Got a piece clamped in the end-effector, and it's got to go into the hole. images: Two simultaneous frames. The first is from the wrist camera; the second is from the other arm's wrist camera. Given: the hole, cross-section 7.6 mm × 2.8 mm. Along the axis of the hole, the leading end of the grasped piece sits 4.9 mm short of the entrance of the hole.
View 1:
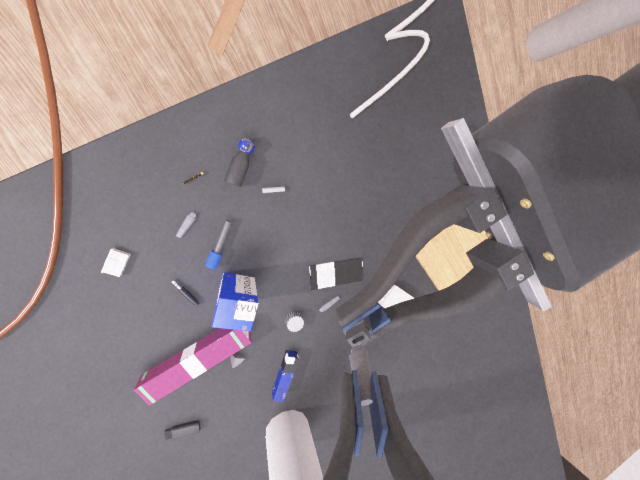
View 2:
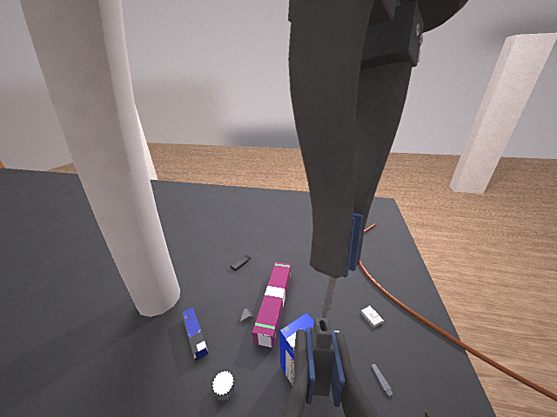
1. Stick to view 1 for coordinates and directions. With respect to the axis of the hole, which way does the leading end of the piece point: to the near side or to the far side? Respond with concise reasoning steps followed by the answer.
If it were straight, the piece would be seen about 44° from end-on
It's seen about 38° from end-on
Its rear end leans 44 - 38 = 6° to the near side, so its leading end points to the far side
Answer: Far side

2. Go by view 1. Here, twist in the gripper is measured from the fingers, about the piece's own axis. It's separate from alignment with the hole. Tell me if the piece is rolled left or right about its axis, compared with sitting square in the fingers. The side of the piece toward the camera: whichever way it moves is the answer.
Left

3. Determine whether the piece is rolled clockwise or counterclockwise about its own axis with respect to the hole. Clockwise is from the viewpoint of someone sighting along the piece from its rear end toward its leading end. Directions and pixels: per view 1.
Clockwise
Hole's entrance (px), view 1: (358, 339)
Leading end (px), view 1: (357, 347)
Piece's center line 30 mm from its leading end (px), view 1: (364, 393)
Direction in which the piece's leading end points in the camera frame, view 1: [0.04, -0.27, 0.96]
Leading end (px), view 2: (324, 314)
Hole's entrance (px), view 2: (323, 325)
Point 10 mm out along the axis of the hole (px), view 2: (325, 306)
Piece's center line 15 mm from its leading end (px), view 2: (330, 286)
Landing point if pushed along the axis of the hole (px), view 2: (323, 323)
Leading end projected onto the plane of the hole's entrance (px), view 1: (356, 340)

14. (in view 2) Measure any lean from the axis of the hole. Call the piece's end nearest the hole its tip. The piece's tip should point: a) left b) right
b

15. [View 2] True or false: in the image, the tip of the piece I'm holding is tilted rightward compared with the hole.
False
